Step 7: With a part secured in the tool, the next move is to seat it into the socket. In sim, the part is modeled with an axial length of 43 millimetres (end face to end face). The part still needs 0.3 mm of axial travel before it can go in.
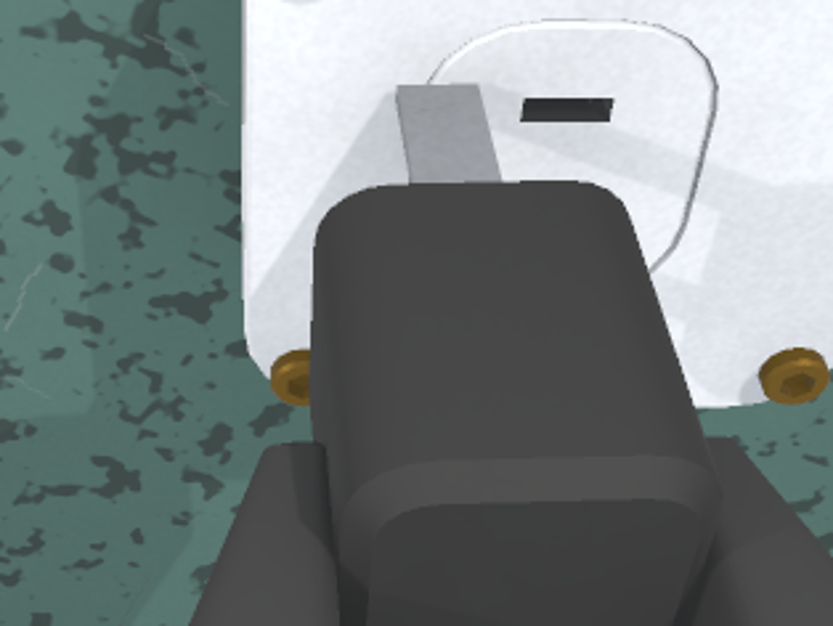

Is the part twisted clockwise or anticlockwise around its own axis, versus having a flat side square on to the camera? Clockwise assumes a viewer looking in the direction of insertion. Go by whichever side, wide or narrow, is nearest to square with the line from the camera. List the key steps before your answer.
Across its tip, its midline runs from [390, 153] to [468, 151]
Square to the camera, that would run from [391, 159] to [468, 144]
So it's rolled about 13° clockwise
=> Clockwise

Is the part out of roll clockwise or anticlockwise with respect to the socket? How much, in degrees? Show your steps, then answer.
Across its tip, its midline runs from [390, 153] to [468, 151]
Matched to the socket, that would run from [390, 152] to [468, 151]
So it's rolled about 1° anticlockwise
=> 1 degree anticlockwise

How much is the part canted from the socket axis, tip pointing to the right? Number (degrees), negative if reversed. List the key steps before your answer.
Tip at [429, 152]
30 mm back along its center line: [487, 445]
If it were straight, that would be at [479, 441]
The difference has a component of 7.0 px to the right
At about 15.46 px/mm, that's 7.0 / 15.46 = 0.5 mm
Its back end leans asin(0.5 / 30) = 1° that way, so its tip points to the left
=> -1

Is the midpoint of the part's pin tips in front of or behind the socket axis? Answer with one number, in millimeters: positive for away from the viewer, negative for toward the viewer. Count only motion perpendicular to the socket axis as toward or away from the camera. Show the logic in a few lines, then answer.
Tip at [429, 152], socket at [555, 171]
Gap along the axis ≈ 0.3 mm
Pushed straight in, it lands at [429, 149]
Its miss has a component of 48.2 px toward the viewer
Scale that way ≈ 9.39 px/mm
Offset = 48.2 / 9.39 = 5.1 mm
=> -5.1

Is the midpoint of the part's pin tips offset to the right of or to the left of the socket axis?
Left

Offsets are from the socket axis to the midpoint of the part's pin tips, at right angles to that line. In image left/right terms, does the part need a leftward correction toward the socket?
No

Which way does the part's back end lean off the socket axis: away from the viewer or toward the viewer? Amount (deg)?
1 degree away

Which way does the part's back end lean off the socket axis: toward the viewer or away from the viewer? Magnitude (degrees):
1 degree away
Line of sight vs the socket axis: 41 degrees
